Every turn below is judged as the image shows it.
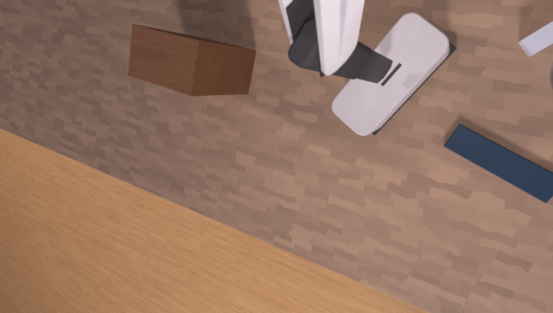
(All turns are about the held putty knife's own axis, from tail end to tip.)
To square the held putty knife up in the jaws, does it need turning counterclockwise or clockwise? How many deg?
7° clockwise
